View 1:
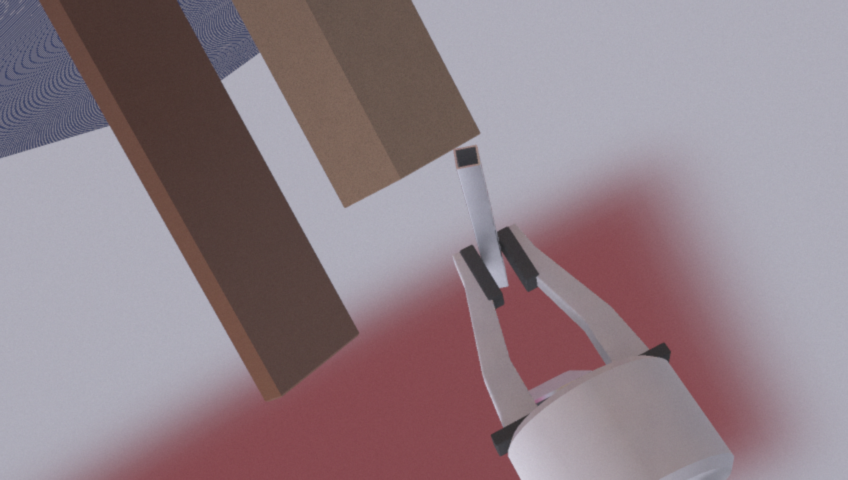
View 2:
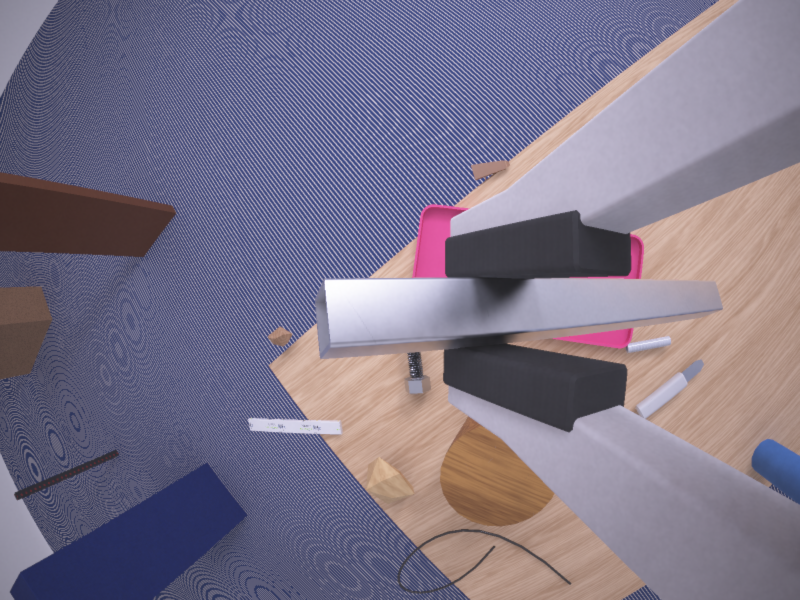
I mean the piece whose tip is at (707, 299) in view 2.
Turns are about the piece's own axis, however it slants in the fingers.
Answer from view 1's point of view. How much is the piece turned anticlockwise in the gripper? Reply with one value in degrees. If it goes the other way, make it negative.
-19
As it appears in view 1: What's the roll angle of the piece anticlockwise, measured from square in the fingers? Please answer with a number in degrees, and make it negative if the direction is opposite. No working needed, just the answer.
-19
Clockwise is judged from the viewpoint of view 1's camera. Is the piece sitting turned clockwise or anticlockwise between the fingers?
clockwise
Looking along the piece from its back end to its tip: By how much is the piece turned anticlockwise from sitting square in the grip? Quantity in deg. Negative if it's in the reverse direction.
19
